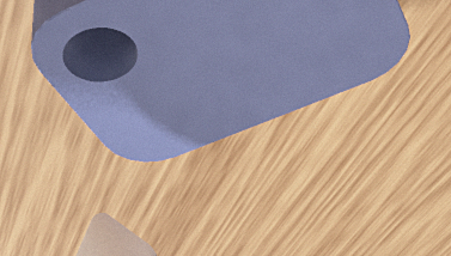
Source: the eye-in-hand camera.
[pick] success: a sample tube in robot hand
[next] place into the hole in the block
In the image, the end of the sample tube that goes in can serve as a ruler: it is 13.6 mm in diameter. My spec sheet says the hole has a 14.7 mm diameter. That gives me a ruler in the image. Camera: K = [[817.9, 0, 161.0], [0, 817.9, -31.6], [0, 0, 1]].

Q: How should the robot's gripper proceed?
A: Swing the sample tube's tail end 8° left and 17° to the far side, pivoting on its tip. Shift the sample tube 0.7 mm right and 2.1 mm to the near side. Then slide it straight in.

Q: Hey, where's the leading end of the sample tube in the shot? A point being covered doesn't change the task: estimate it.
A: (101, 221)

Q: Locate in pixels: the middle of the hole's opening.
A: (100, 55)

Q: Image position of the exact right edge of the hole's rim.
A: (137, 54)

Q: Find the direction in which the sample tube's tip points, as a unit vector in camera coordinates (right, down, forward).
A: [-0.23, -0.35, 0.91]

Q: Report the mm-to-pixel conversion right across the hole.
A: 5.1

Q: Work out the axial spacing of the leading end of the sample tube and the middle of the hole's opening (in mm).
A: 36.3 mm

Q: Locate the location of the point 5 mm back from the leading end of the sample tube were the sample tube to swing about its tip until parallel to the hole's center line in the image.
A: (101, 248)

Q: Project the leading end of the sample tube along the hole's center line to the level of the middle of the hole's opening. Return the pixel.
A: (96, 63)

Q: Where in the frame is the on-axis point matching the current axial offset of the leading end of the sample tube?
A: (105, 213)
